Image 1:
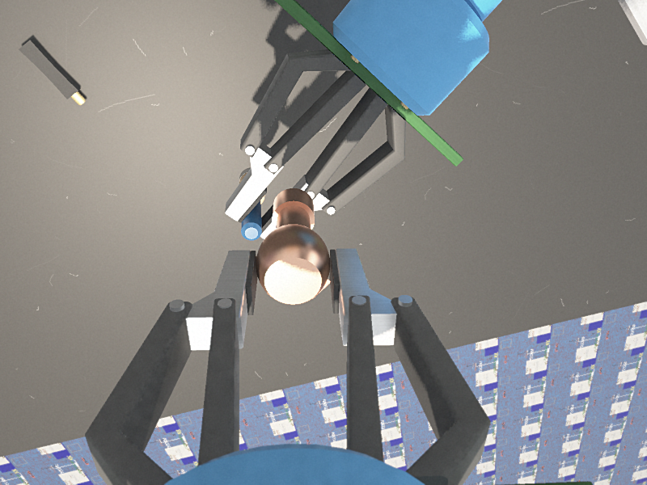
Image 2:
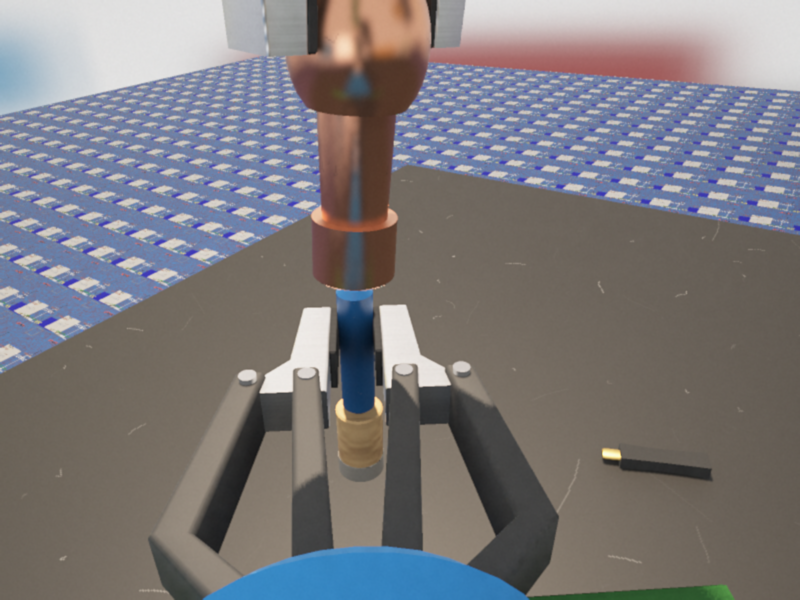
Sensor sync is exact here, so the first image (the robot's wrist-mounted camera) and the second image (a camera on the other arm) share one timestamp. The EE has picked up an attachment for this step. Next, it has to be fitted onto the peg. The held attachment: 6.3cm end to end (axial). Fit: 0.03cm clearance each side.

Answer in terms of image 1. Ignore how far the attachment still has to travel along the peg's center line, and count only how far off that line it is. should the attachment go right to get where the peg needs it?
no
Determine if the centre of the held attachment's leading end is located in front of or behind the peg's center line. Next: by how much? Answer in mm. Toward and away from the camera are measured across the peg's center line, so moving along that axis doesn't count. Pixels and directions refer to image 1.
In front, 25.6 mm
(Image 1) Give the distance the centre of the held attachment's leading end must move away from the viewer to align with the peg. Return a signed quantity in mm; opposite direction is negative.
25.6
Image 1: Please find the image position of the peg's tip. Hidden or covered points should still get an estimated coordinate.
[251, 233]
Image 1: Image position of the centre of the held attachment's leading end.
[293, 206]
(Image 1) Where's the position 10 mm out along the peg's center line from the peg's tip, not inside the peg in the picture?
[251, 242]
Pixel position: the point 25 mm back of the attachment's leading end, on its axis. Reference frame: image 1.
[293, 231]
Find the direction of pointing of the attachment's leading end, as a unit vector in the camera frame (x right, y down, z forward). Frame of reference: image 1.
[-0.05, -0.51, 0.86]
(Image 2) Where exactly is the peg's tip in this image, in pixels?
[354, 285]
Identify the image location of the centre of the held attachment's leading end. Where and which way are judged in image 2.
[353, 272]
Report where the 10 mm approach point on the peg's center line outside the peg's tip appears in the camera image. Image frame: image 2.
[352, 256]
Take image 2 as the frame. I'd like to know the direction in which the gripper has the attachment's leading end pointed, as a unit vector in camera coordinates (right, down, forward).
[-0.05, 0.88, 0.47]
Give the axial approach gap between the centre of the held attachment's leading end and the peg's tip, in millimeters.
22.6 mm
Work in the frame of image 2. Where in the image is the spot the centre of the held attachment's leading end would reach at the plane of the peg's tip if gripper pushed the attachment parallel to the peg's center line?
[356, 351]
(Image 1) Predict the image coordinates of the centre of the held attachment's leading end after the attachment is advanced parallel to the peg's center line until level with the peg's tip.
[290, 187]
